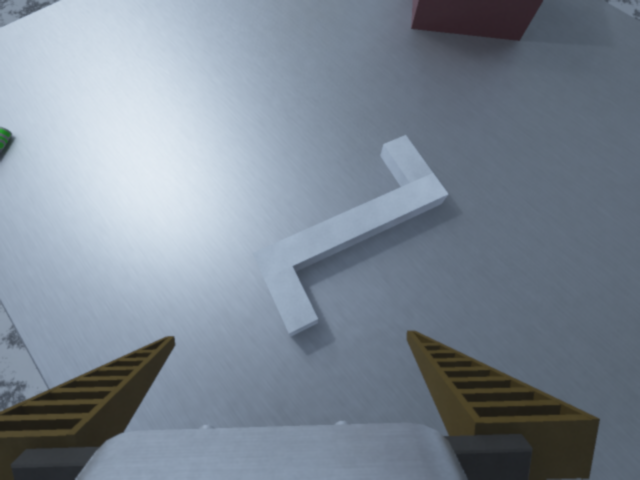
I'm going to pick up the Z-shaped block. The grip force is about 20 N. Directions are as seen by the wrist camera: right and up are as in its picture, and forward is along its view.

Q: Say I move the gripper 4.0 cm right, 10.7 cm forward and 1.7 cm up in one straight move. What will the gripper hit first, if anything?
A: The Z-shaped block
